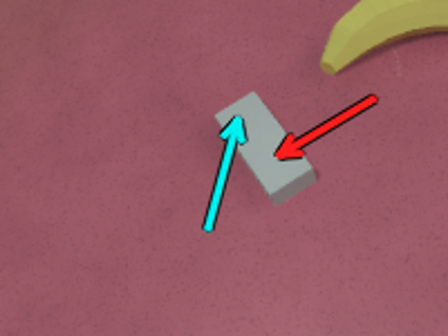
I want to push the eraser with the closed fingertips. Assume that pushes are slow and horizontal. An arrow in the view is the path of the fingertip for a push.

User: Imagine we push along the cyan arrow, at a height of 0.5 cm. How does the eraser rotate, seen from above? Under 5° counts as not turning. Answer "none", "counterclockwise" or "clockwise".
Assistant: clockwise
